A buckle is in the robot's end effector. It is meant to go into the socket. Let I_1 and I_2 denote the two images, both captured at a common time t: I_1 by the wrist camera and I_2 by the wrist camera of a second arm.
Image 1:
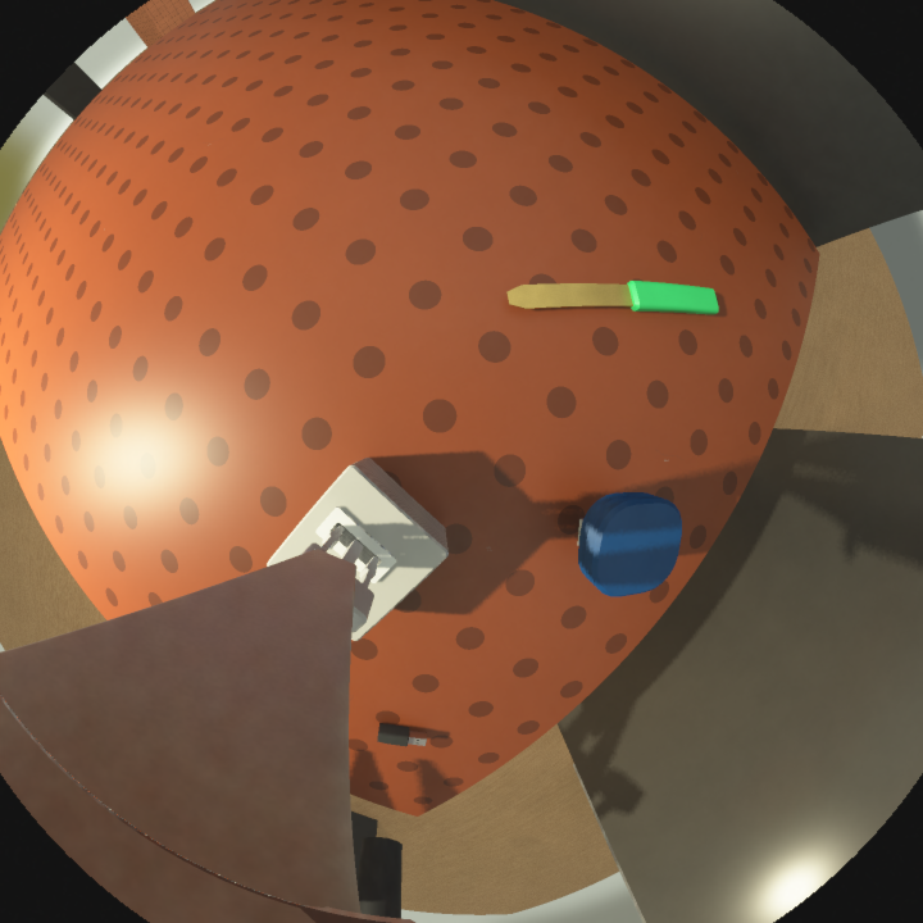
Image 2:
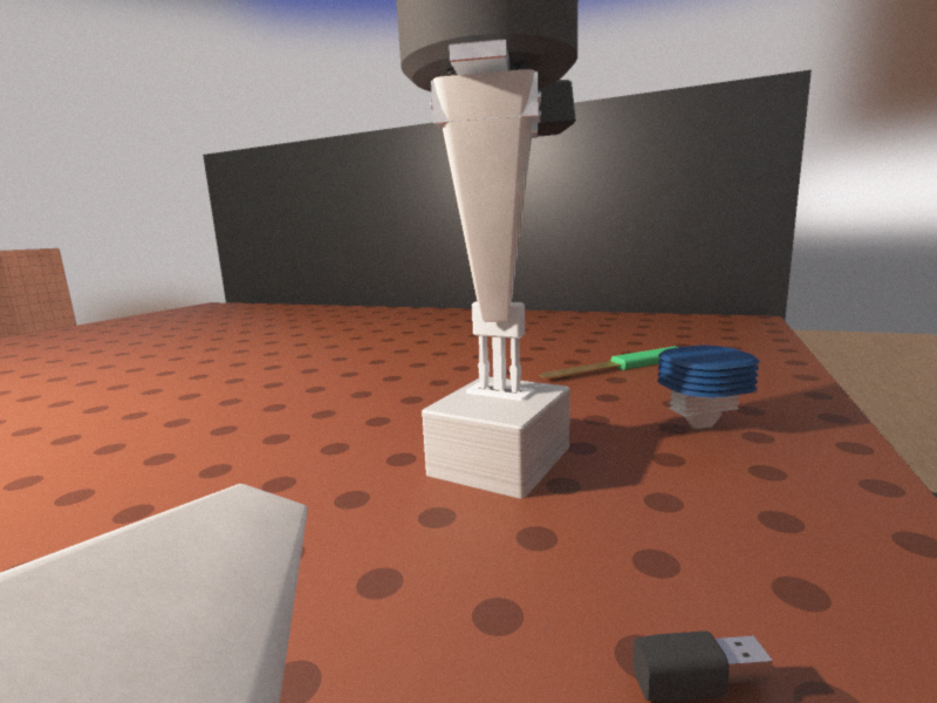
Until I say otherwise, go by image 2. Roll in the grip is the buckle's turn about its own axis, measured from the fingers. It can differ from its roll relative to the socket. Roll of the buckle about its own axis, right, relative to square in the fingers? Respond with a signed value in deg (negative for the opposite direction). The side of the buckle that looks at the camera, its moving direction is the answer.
-23

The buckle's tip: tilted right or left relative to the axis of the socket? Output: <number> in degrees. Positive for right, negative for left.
0

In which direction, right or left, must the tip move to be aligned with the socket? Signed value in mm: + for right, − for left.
0

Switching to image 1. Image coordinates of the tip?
x=355, y=546

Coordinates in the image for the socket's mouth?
x=355, y=546

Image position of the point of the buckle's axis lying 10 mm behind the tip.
x=350, y=555

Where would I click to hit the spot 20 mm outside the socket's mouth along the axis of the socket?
x=343, y=565

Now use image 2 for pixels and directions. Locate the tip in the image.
x=500, y=389

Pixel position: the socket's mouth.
x=499, y=389

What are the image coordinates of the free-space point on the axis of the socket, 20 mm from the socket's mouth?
x=498, y=352

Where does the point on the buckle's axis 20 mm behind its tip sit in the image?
x=499, y=351

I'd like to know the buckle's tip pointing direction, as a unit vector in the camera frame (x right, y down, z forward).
[0.04, 0.97, 0.23]

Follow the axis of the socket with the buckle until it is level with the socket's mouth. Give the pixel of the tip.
x=500, y=389

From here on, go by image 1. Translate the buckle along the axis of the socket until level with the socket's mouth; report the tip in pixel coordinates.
x=355, y=546
